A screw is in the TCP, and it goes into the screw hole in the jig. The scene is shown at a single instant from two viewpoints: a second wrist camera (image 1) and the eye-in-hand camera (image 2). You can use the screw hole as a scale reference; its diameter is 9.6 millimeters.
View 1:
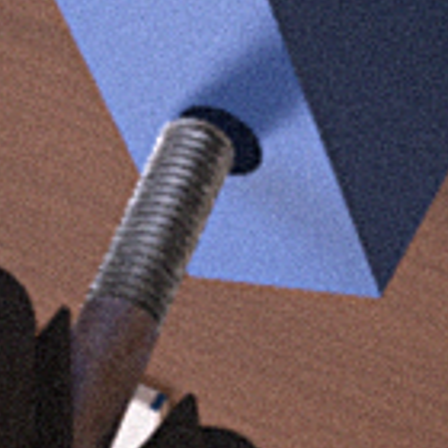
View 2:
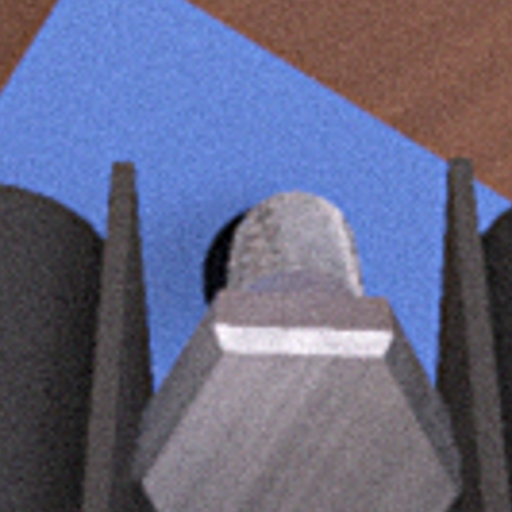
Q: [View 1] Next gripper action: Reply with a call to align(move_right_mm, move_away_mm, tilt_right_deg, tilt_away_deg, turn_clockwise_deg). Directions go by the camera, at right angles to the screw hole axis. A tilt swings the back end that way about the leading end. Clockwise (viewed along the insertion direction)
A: align(1.6, -1.5, -7, 4, 0)
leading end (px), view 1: (198, 144)
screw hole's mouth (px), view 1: (219, 141)
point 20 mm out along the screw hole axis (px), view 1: (127, 284)
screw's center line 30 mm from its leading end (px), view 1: (96, 375)
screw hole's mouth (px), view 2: (275, 278)
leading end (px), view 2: (294, 250)
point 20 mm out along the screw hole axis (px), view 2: (312, 319)
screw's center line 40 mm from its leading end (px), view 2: (297, 433)
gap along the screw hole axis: 0.7 mm
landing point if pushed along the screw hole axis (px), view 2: (293, 249)
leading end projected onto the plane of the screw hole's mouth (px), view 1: (201, 139)
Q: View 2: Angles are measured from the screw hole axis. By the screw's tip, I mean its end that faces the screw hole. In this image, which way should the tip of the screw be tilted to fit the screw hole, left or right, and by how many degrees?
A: Left, 6 degrees
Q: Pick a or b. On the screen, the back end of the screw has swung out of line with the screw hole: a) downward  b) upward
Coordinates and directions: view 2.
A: a
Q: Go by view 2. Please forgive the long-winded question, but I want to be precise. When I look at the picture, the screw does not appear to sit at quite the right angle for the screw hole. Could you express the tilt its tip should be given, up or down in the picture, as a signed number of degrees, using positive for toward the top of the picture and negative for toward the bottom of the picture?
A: -6°
